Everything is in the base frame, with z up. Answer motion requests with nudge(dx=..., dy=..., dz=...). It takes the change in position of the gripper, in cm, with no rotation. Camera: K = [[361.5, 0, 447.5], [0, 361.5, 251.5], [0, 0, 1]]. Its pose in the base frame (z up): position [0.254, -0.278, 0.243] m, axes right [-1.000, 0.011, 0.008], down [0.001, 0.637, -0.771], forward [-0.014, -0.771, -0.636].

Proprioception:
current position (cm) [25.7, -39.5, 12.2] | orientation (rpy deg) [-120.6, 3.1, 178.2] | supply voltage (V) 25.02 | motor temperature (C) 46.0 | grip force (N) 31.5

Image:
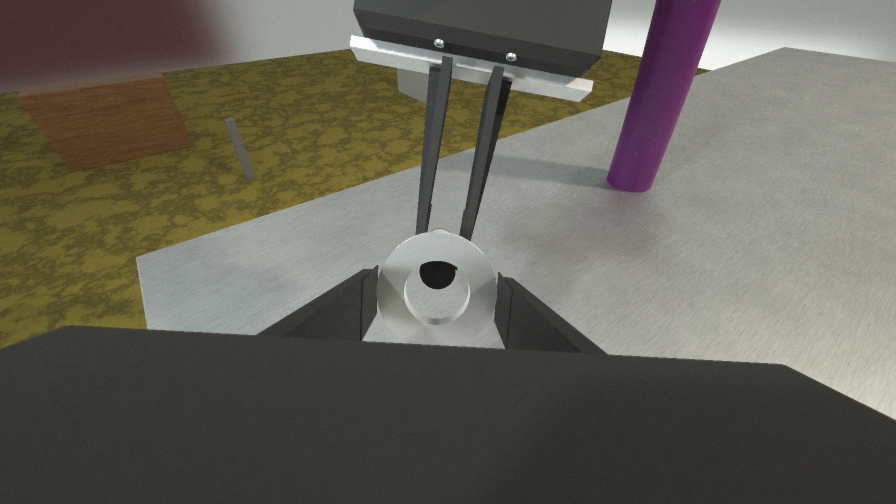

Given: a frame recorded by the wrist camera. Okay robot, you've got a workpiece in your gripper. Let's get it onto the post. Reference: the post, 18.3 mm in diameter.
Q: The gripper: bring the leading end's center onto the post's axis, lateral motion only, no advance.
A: nudge(dx=0.0, dy=-0.3, dz=0.5)
